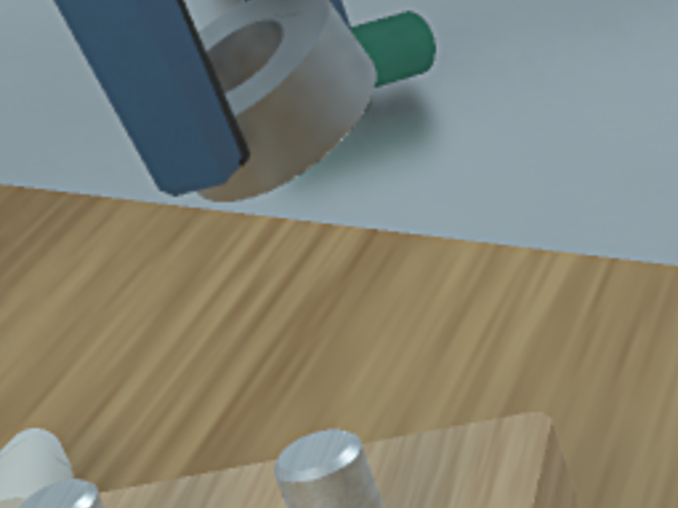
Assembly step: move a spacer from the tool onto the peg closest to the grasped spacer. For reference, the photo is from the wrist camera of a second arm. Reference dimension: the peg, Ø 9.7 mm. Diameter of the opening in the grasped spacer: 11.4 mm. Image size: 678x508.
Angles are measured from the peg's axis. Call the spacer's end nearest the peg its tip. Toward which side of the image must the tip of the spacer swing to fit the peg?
Left

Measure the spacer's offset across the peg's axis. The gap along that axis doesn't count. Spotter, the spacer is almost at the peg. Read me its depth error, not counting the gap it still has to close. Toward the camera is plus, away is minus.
+4.4 mm

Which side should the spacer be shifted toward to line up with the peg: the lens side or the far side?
the far side

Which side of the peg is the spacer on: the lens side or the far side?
the lens side

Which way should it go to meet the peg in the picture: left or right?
Left

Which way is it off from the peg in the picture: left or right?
Right

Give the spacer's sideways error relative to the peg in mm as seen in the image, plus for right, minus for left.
+8.3 mm

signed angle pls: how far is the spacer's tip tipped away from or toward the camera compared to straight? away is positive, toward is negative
+10°

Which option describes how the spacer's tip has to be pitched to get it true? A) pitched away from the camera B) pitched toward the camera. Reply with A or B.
B

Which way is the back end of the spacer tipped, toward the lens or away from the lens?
Toward the lens
